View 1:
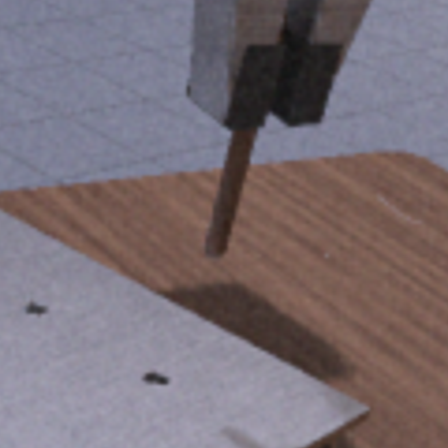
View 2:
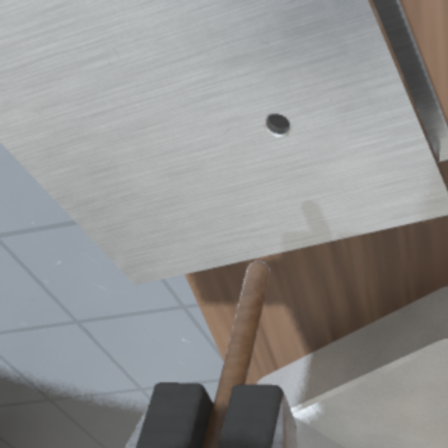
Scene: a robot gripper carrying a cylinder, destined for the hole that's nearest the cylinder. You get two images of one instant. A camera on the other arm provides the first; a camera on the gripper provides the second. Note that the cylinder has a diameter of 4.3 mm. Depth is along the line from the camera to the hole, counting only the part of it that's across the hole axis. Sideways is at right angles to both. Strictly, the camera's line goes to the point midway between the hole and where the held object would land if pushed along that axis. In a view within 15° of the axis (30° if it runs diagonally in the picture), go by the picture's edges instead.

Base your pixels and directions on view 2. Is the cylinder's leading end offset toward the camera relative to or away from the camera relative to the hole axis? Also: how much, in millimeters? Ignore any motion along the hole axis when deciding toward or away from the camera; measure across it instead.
away, 8 mm

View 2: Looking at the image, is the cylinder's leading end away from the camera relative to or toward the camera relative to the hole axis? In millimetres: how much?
away, 8 mm

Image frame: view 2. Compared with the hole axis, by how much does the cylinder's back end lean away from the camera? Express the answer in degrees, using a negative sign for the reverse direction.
4

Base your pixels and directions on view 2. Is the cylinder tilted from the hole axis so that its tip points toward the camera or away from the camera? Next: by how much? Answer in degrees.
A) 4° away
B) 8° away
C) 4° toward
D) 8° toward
C

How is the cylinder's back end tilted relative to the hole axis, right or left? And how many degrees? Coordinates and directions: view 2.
right, 2°

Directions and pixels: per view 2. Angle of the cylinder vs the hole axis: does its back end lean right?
yes
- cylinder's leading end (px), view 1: [212, 257]
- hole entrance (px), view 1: [155, 377]
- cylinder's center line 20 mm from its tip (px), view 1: [237, 158]
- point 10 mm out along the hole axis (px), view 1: [163, 332]
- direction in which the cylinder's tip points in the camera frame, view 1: [-0.19, 0.86, 0.47]
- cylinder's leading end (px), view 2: [260, 263]
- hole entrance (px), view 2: [277, 125]
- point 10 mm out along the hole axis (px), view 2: [268, 156]
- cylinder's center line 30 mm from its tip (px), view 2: [227, 404]
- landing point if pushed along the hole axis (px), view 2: [288, 161]
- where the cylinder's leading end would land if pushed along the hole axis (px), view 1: [183, 400]
